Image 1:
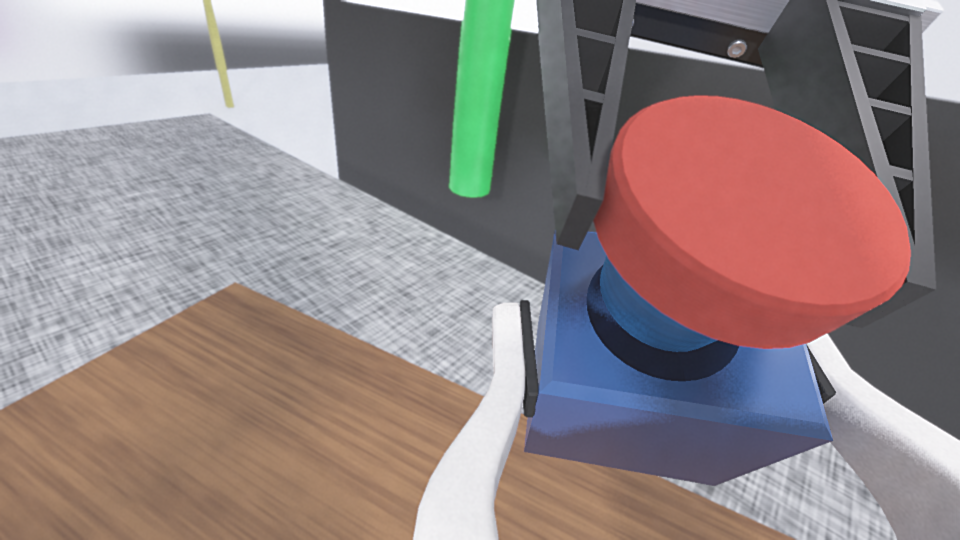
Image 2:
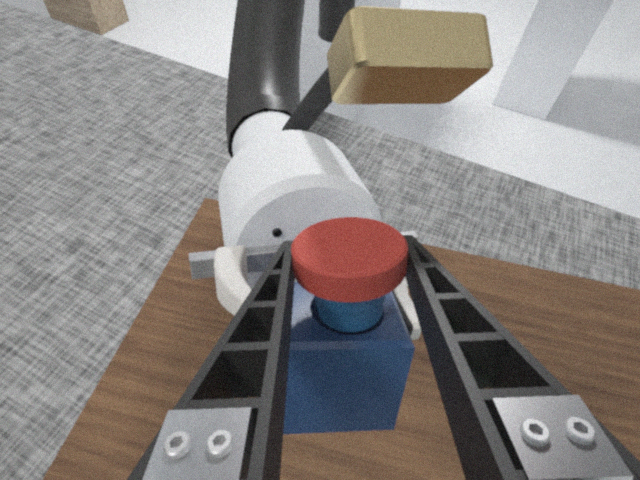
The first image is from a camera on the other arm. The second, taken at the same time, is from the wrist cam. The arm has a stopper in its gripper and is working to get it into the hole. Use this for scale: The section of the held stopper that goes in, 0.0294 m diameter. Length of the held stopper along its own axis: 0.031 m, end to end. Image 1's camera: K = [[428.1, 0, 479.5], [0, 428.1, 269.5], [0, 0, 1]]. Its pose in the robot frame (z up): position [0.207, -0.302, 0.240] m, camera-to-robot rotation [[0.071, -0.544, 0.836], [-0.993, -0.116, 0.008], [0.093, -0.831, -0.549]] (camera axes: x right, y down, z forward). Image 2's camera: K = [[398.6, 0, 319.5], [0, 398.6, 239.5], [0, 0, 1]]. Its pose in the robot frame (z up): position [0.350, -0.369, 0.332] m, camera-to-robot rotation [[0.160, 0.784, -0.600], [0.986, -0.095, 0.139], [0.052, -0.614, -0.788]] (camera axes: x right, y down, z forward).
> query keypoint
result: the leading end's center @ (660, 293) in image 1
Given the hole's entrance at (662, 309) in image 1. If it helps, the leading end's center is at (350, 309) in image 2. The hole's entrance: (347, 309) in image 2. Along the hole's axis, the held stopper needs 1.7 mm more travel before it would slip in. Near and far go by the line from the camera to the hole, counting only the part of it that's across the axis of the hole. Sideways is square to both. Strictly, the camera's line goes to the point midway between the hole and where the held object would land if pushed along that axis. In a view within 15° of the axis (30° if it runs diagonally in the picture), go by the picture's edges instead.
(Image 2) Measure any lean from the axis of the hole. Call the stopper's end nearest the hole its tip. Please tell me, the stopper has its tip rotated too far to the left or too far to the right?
Too far to the right.
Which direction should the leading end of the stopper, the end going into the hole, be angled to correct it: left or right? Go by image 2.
left
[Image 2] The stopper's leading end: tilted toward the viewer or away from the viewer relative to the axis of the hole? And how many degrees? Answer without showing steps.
1.4° away
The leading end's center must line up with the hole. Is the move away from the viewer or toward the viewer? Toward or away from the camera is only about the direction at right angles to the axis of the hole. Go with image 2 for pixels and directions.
away
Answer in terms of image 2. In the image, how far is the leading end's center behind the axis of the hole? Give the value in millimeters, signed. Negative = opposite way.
-2.3
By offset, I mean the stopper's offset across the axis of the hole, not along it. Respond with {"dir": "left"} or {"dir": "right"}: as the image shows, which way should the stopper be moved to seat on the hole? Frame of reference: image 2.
{"dir": "left"}
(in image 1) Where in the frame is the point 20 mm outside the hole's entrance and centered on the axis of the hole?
(702, 247)
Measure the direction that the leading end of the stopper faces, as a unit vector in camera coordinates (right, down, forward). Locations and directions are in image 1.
[-0.10, 0.55, 0.83]
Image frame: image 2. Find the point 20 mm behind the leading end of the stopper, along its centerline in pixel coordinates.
(349, 267)
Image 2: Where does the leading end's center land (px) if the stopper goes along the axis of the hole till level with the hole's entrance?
(349, 313)
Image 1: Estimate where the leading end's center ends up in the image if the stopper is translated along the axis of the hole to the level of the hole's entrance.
(658, 297)
